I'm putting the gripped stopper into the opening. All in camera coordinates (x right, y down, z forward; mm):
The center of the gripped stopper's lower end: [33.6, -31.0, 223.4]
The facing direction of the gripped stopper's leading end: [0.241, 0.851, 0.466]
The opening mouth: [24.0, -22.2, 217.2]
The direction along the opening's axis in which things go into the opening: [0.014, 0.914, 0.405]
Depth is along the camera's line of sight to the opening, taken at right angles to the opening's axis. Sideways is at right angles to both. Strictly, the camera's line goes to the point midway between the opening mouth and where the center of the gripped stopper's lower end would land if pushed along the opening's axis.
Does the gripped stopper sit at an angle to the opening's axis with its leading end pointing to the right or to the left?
right

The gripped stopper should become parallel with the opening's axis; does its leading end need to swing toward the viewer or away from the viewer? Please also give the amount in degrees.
toward, 6°

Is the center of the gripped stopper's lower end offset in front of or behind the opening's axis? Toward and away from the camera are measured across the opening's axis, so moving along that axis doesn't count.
behind

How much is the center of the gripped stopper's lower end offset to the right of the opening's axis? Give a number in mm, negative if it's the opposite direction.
8
